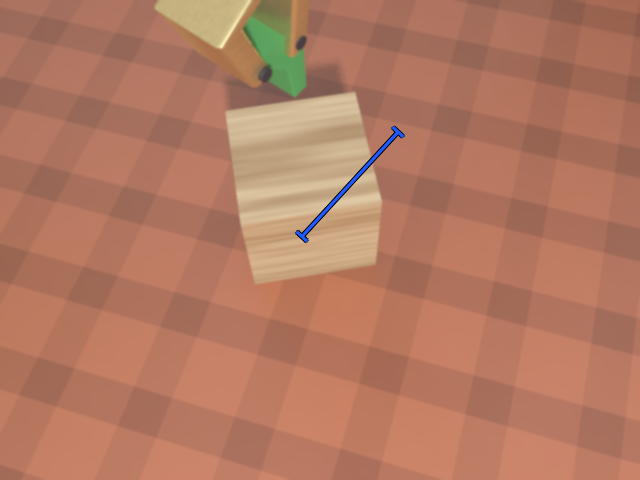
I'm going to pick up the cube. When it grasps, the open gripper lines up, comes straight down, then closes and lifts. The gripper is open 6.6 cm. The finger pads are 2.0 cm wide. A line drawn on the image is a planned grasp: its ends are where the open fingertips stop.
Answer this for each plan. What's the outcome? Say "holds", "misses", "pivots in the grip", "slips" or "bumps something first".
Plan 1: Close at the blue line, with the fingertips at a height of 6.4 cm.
misses
